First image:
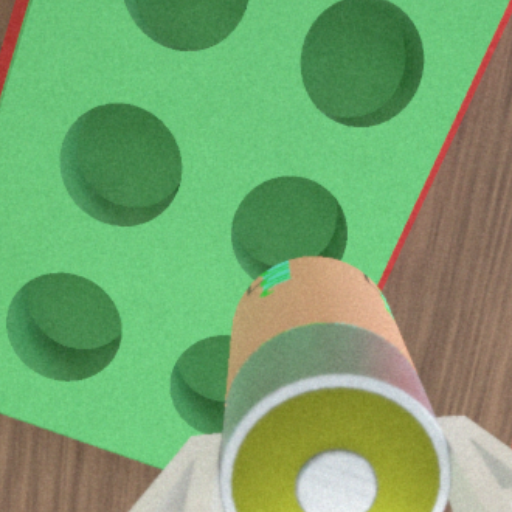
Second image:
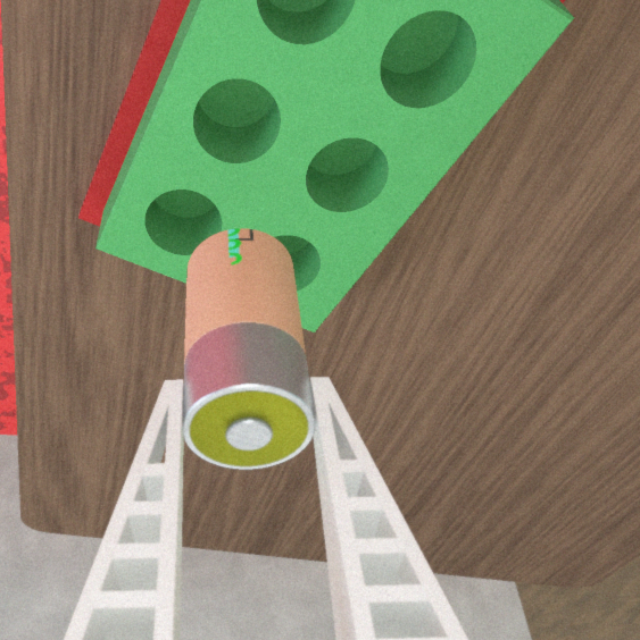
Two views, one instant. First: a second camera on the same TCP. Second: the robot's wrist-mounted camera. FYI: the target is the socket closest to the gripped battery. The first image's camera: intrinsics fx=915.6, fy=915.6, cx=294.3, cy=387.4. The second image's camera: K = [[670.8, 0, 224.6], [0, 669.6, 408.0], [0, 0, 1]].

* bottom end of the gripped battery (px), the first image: (312, 334)
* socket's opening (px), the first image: (289, 235)
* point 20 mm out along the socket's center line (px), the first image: (294, 254)
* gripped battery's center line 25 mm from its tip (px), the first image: (321, 395)
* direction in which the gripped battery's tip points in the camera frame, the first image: [-0.03, -0.39, 0.92]
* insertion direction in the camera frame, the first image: [-0.06, -0.37, 0.93]
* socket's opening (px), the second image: (236, 123)
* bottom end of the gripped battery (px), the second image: (240, 273)
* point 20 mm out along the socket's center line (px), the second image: (237, 156)
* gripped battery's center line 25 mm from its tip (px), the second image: (244, 343)
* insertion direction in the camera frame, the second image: [0.00, -0.77, 0.64]
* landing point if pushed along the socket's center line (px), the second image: (237, 122)
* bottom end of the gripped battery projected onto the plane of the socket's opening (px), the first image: (288, 236)

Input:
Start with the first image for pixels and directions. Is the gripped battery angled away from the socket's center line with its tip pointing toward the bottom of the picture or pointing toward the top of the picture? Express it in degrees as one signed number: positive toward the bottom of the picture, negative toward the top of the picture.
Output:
-1

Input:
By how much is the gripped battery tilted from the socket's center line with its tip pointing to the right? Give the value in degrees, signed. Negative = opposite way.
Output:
+1

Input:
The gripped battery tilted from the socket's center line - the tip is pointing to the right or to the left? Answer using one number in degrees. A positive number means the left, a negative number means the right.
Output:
-1

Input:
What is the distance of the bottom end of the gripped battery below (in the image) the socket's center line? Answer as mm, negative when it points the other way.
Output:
+0.2

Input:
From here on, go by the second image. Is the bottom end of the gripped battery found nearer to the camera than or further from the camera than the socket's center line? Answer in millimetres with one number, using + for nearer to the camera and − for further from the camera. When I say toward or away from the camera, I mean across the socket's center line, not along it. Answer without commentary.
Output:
+0.2
